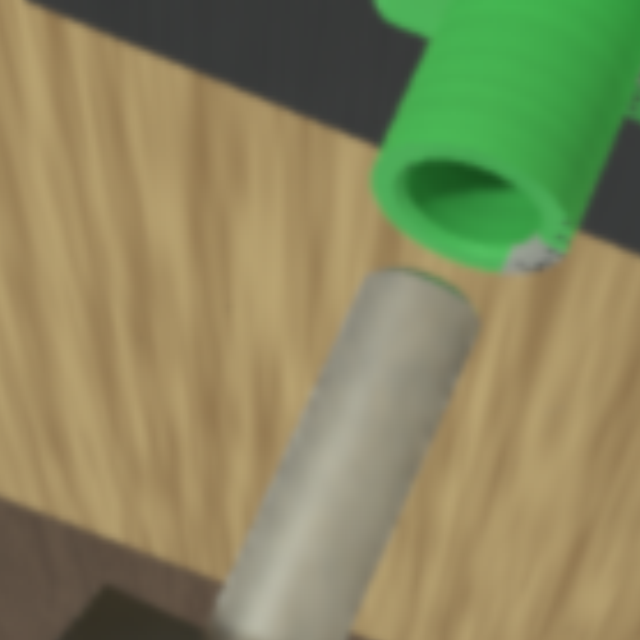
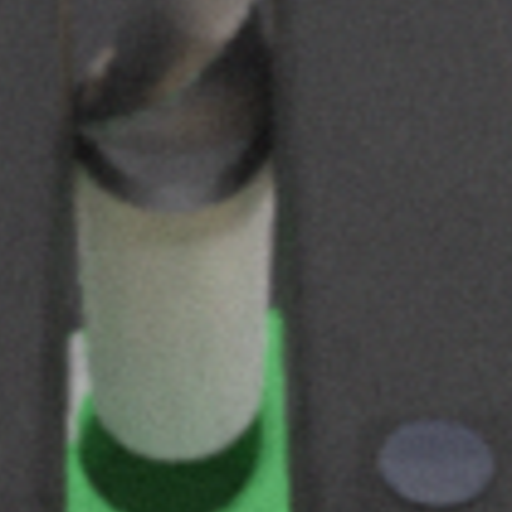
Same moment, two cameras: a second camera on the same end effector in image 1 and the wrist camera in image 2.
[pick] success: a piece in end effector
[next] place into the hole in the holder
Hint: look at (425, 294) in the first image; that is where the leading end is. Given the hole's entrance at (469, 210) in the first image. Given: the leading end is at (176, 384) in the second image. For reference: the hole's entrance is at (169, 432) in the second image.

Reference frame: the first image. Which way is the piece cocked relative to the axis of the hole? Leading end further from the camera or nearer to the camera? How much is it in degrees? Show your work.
If it were straight, the piece would be seen about 62° from end-on
It's seen about 67° from end-on
Its back end leans 67 - 62 = 5° further from the camera, so its leading end points nearer to the camera
Final answer: Nearer, 5°
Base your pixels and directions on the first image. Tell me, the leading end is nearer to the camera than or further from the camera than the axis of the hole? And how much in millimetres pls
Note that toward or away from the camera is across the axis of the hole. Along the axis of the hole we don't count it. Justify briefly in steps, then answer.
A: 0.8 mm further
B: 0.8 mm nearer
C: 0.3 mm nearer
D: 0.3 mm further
The first image: leading end at (425, 294), hole at (469, 210)
The second image: leading end at (176, 384), hole at (169, 432)
Let g be the gap along the axis, d the offset away from the first image's camera, and s the offset to the right in the first image
s ≈ -0.5 mm
In the first image it looks 8.0 mm out along the axis: 0.86 g + 0.52 d = 8.0
In the second image it looks 3.1 mm out along the axis: 0.26 g + 0.96 d - 0.12 s = 3.1
Solving: g = 8.8 mm, d = 0.8 mm
Final answer: A
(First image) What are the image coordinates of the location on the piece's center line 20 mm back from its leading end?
(337, 495)
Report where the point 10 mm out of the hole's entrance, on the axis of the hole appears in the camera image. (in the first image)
(428, 303)
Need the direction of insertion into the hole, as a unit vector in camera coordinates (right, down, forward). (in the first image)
[0.40, -0.87, 0.30]
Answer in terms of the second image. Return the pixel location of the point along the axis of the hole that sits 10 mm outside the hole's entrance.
(169, 392)
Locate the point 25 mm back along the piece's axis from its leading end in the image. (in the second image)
(174, 231)
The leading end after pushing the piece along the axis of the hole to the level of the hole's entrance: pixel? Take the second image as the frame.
(175, 420)
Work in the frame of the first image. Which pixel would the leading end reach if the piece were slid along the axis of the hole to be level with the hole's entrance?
(461, 212)
